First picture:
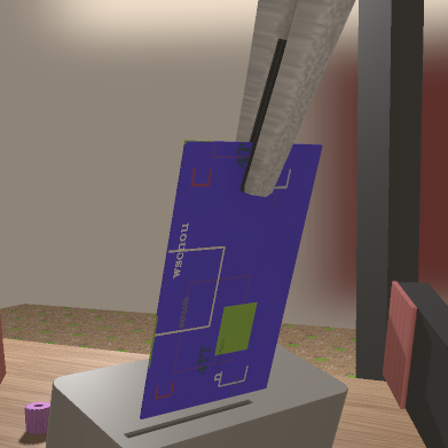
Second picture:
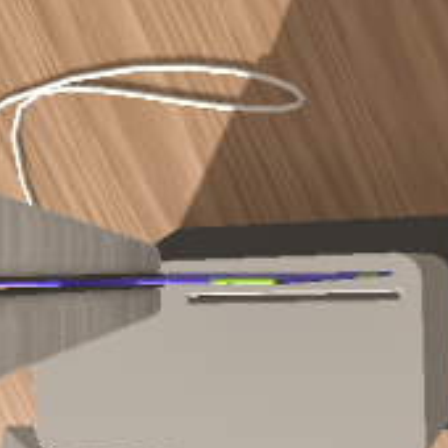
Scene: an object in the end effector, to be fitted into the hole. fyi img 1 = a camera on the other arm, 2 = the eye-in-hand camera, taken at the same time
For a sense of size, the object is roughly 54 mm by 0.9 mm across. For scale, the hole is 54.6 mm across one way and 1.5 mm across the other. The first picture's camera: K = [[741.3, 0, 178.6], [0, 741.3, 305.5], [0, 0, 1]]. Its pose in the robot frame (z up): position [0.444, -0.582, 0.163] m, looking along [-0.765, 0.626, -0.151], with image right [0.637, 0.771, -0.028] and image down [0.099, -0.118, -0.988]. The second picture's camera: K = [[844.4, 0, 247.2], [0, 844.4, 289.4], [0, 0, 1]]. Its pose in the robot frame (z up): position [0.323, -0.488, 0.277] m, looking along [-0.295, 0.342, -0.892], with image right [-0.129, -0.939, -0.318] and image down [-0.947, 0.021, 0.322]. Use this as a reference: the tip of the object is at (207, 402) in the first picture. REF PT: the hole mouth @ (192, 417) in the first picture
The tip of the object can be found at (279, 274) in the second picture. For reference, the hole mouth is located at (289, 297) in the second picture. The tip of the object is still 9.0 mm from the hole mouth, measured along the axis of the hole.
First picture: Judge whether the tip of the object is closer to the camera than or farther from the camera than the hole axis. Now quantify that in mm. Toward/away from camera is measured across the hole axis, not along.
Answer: 4.3 mm closer

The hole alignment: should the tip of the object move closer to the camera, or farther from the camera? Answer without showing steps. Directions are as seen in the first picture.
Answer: farther

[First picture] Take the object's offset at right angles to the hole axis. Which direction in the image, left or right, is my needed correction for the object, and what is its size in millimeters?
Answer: Left, 3.8 mm

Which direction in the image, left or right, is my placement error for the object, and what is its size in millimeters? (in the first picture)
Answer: Right, 3.8 mm

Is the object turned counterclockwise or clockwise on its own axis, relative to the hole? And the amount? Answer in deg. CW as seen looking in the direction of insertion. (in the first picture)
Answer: 1° clockwise
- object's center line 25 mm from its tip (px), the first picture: (220, 334)
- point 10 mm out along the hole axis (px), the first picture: (197, 391)
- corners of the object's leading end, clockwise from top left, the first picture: (143, 417), (261, 388), (263, 389), (144, 419)
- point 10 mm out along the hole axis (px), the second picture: (276, 298)
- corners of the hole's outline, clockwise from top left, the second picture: (191, 295), (395, 291), (395, 298), (191, 301)
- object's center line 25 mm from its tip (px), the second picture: (242, 275)
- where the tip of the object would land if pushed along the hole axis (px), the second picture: (290, 273)
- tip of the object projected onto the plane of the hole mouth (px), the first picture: (202, 426)
